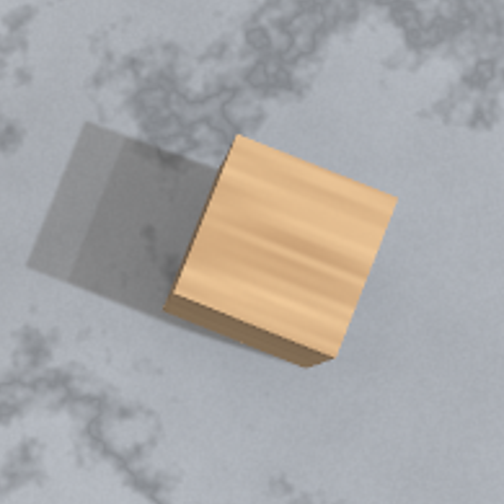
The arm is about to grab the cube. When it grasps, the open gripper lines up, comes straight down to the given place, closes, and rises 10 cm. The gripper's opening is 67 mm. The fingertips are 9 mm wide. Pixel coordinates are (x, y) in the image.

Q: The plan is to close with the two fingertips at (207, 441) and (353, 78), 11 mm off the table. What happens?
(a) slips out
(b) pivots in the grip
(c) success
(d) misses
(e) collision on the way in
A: c
